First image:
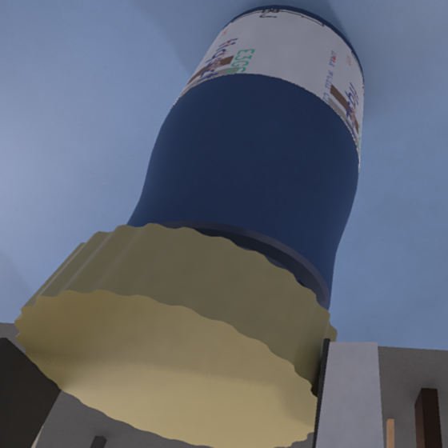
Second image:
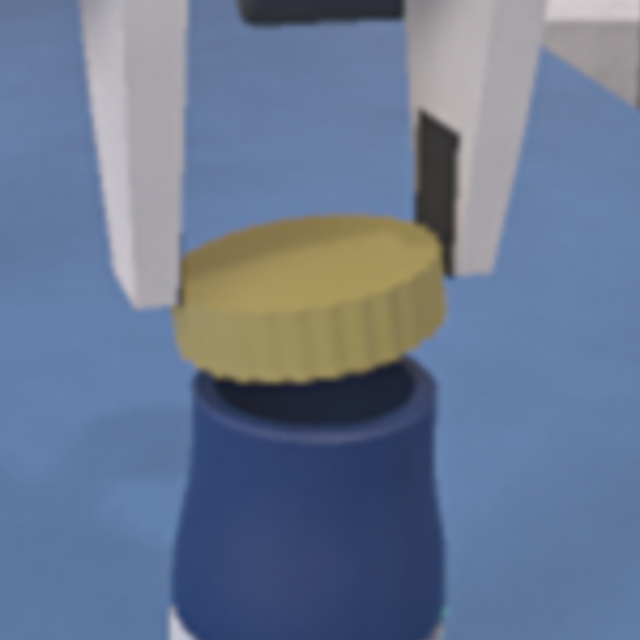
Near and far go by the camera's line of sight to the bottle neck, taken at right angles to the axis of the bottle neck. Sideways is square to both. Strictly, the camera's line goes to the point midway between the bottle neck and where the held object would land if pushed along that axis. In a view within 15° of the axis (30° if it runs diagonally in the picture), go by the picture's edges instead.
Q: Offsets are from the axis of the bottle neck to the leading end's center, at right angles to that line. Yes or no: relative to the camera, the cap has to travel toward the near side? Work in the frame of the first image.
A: No

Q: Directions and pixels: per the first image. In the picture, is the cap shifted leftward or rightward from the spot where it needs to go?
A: It's shifted leftward.

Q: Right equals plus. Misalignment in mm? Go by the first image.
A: -1.3 mm

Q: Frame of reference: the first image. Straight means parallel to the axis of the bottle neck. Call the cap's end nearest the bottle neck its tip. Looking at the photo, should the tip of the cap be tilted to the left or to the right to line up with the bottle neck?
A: To the left.

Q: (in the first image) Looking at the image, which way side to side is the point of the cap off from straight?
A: Right
